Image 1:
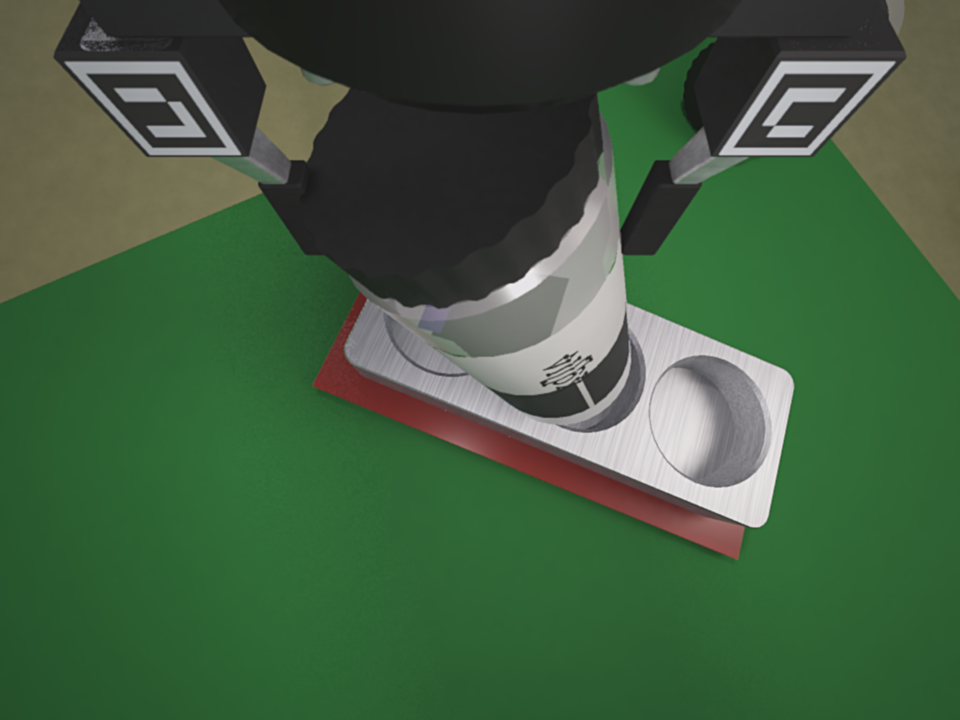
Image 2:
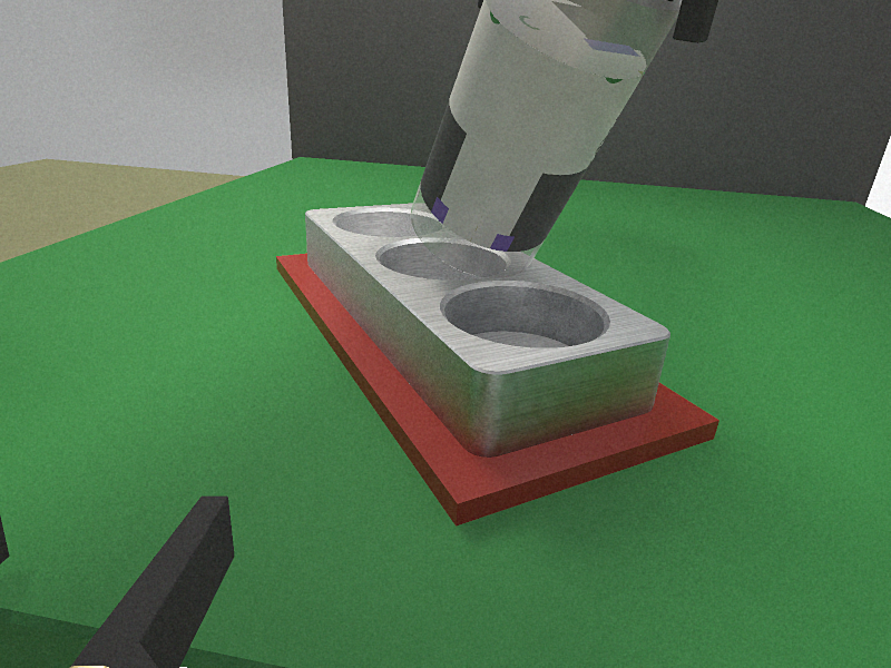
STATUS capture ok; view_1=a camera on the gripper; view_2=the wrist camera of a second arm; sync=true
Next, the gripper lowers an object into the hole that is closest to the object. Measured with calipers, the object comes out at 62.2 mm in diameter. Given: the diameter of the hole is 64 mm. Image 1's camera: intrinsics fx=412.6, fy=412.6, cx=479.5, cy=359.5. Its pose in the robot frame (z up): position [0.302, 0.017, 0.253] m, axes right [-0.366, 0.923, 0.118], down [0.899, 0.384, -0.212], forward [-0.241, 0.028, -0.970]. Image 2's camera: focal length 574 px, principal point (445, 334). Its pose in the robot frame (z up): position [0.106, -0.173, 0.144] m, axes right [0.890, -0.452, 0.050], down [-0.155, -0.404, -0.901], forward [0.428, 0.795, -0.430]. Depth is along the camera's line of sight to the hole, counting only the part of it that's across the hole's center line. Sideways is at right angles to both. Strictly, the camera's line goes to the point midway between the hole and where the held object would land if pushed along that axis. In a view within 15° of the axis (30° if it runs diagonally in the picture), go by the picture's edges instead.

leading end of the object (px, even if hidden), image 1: (560, 359)
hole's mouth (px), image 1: (582, 365)
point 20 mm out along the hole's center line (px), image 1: (598, 356)
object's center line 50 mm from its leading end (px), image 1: (535, 316)
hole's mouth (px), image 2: (443, 256)
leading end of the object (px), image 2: (472, 232)
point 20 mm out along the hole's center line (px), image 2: (445, 217)
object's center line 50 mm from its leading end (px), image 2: (514, 142)
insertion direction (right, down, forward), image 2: [-0.05, 0.90, 0.43]
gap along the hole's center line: 15.8 mm
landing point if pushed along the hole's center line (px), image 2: (470, 264)
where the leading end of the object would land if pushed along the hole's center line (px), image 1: (550, 366)

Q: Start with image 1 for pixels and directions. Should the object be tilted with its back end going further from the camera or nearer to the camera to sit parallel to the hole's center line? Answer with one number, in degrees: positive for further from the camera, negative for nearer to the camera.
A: 21

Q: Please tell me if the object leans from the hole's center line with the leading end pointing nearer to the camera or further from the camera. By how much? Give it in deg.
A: further, 21 degrees

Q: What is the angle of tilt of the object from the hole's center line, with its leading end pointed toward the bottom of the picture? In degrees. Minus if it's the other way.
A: 20

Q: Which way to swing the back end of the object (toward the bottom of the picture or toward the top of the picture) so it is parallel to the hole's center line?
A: down

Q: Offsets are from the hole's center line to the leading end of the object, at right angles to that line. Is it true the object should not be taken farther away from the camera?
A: No

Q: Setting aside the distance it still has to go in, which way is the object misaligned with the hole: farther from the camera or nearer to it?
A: Nearer

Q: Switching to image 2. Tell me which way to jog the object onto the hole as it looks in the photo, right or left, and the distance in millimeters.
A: Left, 13.5 millimeters
